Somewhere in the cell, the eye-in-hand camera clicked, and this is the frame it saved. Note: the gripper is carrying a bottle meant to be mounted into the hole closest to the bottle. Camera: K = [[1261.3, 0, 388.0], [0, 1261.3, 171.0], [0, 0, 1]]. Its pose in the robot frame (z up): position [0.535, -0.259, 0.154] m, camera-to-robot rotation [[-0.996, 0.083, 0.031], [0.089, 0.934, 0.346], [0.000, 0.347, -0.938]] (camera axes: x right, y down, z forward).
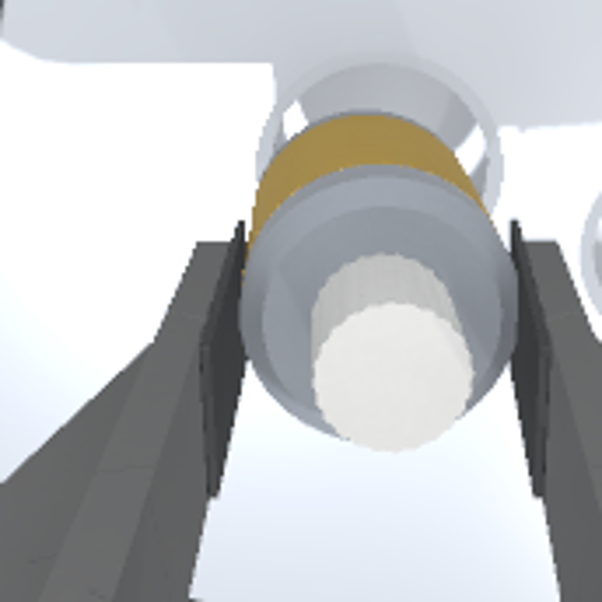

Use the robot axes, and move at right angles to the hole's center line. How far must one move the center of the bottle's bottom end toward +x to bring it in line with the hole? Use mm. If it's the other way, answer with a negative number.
-1.7

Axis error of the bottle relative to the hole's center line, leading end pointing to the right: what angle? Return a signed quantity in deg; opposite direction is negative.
-4

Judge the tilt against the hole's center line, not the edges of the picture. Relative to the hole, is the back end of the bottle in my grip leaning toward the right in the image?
Yes

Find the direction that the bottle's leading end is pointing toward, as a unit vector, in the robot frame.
[0.08, 0.11, -0.99]

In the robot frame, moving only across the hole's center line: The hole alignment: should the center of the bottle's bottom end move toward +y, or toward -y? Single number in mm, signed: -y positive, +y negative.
+0.4

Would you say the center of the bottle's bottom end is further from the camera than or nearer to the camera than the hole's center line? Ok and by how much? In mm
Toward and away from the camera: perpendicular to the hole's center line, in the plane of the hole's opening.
0.6 mm further

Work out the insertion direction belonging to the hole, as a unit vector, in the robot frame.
[0.00, 0.00, -1.00]

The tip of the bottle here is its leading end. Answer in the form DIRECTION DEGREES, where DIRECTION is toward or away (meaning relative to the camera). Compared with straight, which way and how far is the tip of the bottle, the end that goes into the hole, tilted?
away 7

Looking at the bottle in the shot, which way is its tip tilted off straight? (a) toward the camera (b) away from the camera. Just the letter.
b

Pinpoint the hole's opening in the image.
[379, 170]

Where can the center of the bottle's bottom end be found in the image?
[363, 214]

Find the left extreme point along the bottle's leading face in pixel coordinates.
[271, 213]

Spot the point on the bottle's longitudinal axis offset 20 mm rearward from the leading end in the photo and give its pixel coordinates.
[373, 272]

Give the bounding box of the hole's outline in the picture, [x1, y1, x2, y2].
[271, 66, 487, 268]

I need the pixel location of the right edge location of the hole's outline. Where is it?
[487, 174]

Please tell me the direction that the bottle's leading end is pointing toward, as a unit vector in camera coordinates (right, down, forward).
[-0.07, -0.24, 0.97]

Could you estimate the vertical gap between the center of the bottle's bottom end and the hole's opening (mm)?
12.4

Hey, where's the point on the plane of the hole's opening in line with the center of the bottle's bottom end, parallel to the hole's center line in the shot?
[365, 174]
